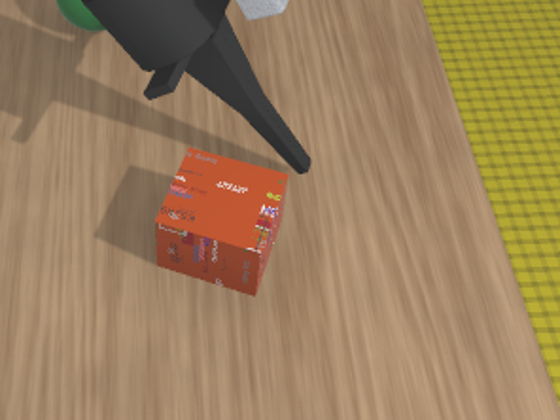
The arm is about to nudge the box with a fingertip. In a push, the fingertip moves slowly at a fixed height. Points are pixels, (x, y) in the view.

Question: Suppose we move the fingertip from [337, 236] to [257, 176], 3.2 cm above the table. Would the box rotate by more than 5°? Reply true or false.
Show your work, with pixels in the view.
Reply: In the view, it goes mostly left.
The center of mass is at [221, 221]. Projected to the push's height, it's at [222, 212].
The push's line passes above the center of mass.
Pushing left, above the center of mass, turns it counterclockwise.
Answer: true
